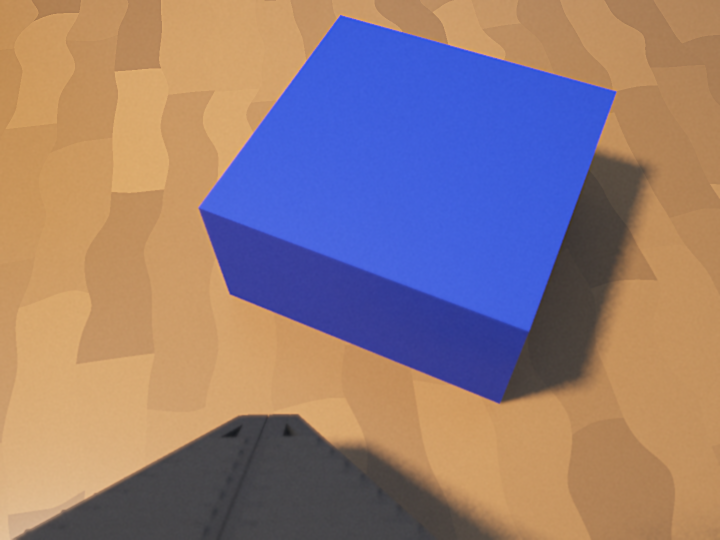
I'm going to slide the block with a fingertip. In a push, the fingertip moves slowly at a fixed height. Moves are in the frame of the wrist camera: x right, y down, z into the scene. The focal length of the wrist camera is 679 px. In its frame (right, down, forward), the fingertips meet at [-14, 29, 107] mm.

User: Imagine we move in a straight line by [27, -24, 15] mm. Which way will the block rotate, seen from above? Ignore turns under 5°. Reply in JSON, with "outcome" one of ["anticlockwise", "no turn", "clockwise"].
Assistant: {"outcome": "anticlockwise"}
